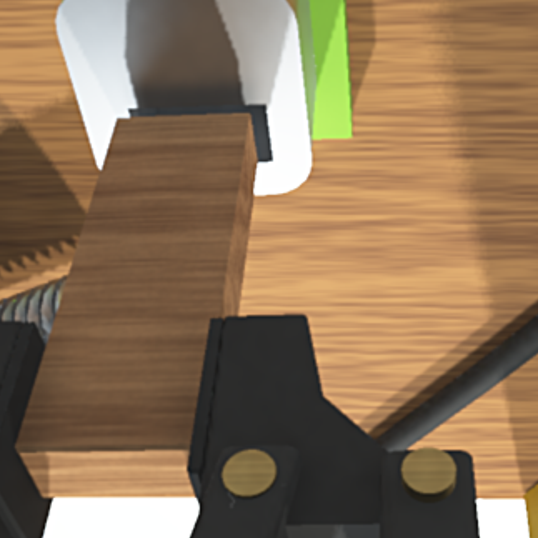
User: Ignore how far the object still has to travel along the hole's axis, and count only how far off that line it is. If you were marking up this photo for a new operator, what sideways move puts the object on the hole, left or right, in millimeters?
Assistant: Right, 1.7 mm

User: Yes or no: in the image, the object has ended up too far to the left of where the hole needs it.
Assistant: Yes

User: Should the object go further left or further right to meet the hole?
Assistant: right

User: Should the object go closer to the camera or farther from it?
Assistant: Farther
